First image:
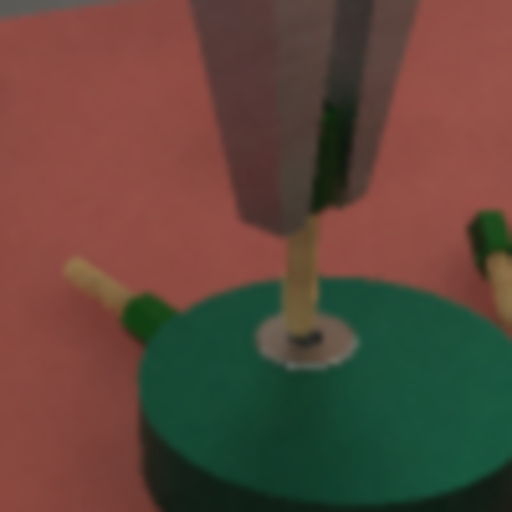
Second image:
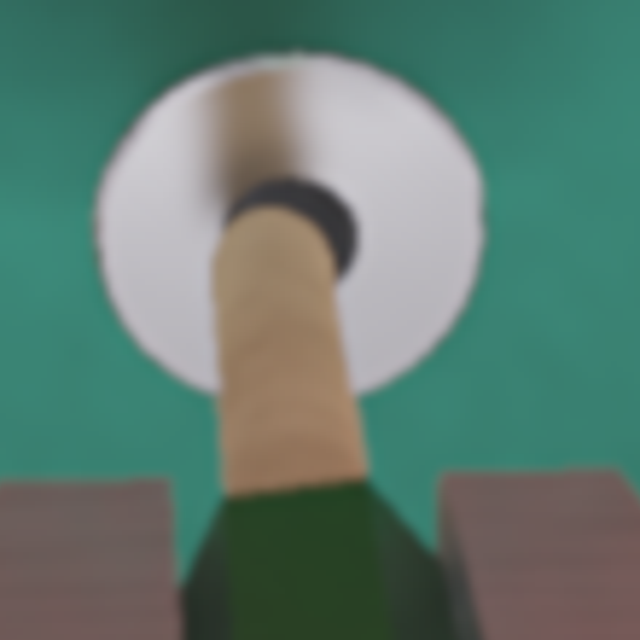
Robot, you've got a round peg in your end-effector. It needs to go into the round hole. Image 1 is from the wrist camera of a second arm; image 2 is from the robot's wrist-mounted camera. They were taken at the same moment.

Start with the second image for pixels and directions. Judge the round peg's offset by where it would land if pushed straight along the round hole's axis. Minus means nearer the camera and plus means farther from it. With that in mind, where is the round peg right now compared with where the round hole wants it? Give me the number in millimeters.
-0.7 mm
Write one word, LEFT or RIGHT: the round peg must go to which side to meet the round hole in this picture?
RIGHT
